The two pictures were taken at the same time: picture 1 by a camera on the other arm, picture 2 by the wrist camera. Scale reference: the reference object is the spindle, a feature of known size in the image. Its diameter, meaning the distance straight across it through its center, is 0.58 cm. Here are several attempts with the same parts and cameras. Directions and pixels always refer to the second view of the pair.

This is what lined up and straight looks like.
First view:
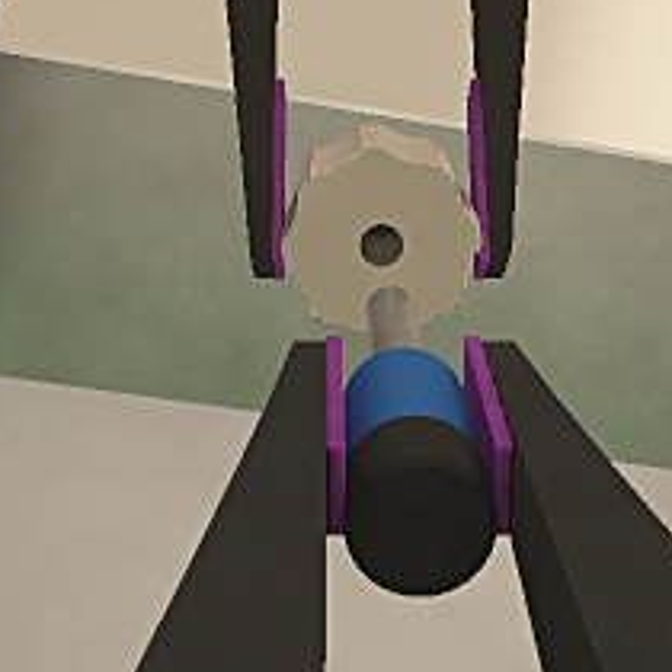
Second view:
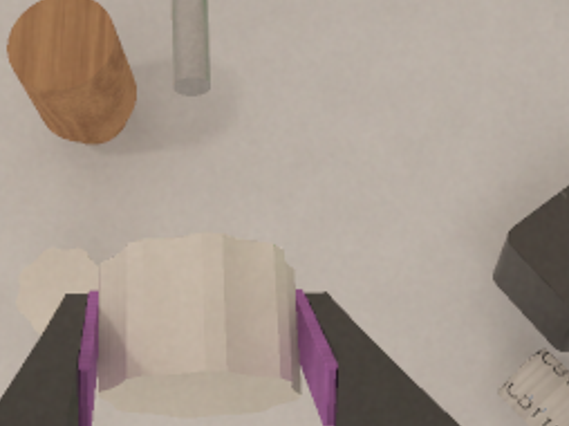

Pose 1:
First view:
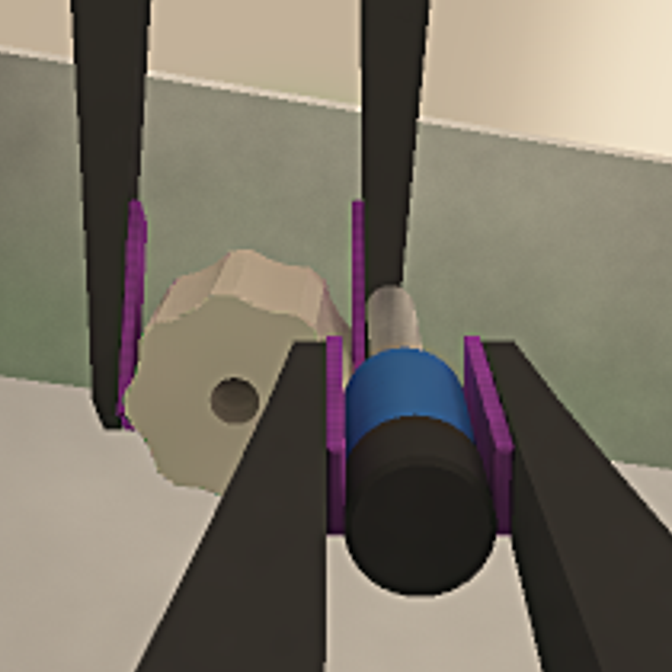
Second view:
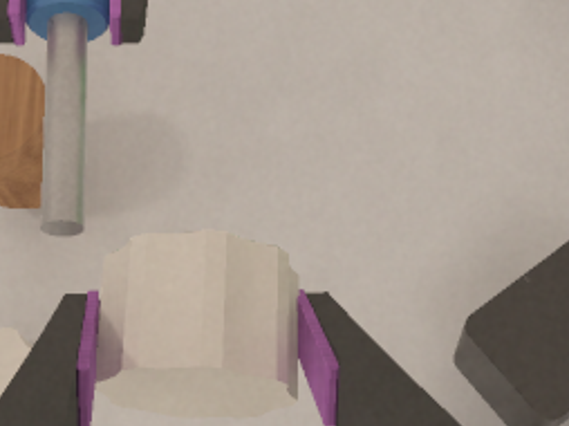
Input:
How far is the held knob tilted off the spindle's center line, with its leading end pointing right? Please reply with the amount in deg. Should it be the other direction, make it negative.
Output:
4

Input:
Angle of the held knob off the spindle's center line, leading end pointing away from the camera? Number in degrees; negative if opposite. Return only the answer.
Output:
1

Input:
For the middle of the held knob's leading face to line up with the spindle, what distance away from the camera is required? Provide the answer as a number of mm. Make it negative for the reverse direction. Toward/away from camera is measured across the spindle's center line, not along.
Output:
-12.1

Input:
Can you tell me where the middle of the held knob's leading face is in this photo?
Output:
(201, 267)

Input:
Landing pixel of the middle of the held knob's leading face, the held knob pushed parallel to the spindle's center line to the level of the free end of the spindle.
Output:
(200, 259)

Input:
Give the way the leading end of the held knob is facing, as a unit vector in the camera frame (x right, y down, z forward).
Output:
[0.06, -0.92, 0.40]

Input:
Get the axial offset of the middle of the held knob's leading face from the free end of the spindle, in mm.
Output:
1.1 mm

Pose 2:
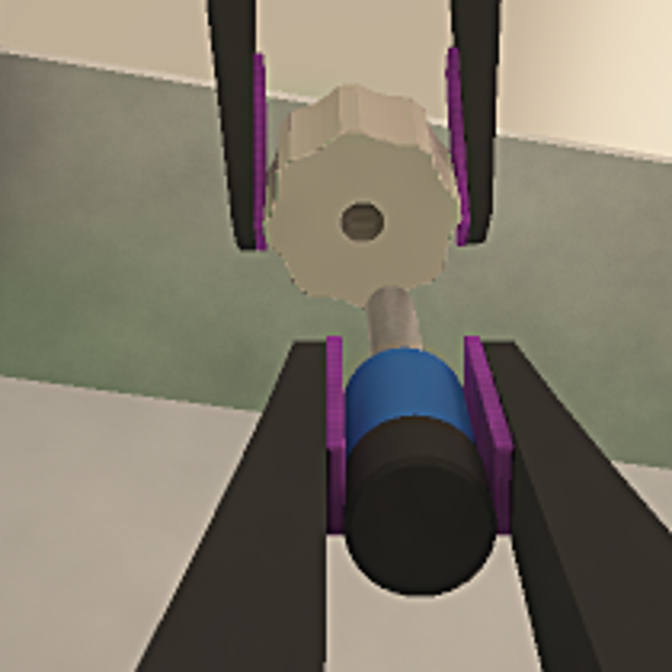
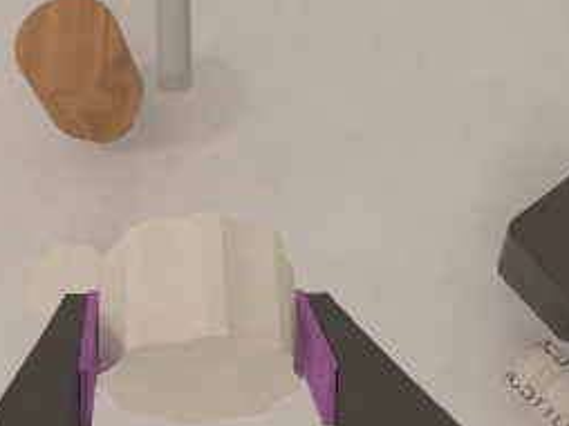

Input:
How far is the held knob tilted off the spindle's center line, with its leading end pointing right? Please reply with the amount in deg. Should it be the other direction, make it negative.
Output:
-1

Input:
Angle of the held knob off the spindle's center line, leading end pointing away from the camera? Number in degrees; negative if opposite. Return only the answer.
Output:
11

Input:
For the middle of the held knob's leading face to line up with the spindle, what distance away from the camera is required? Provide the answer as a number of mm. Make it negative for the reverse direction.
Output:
2.8

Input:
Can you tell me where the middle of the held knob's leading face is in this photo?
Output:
(195, 264)

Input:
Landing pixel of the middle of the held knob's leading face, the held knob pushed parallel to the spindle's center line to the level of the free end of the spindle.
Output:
(191, 73)

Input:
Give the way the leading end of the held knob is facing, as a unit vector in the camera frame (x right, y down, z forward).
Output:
[-0.02, -0.84, 0.54]

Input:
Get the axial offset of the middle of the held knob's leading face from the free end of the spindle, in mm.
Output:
31.6 mm
